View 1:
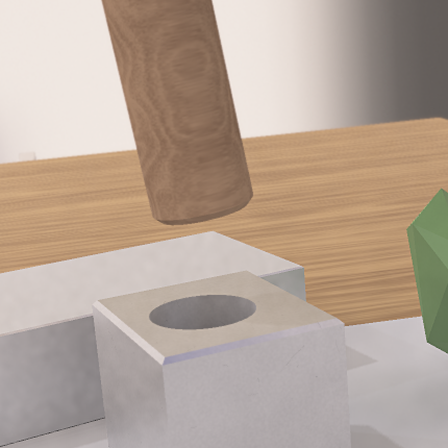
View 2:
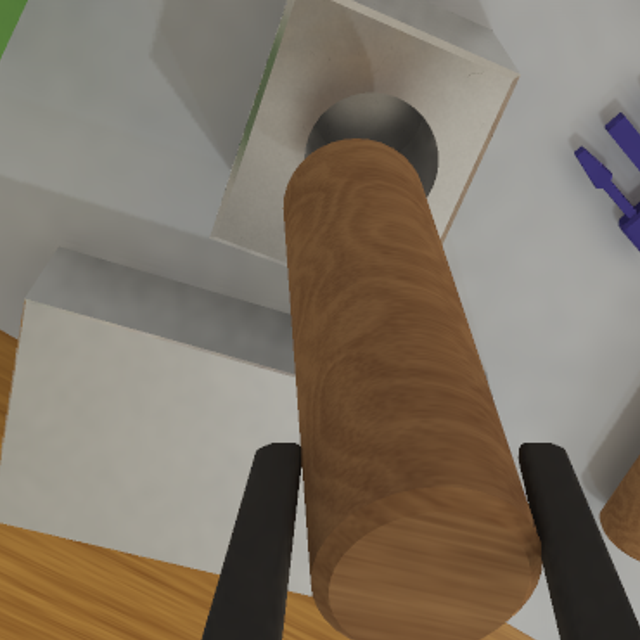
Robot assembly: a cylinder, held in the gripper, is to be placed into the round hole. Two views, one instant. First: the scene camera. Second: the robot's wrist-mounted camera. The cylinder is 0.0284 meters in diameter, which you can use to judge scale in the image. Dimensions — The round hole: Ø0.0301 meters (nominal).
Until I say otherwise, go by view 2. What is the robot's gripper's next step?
Swing the cylinder's back end 4° left and 6° towards the camera, pivoting on its leading end. Move the cylinder 4.2 mm right. Then slide it straight in.
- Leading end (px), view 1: x=204, y=212
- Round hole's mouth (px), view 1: x=202, y=311
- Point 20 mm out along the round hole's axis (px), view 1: x=196, y=242
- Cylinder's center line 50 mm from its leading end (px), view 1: x=163, y=30
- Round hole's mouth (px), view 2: x=371, y=162
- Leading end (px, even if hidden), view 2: x=353, y=203
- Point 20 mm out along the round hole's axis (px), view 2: x=373, y=190
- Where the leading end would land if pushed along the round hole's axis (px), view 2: x=353, y=163
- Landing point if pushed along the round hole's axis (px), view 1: x=212, y=307
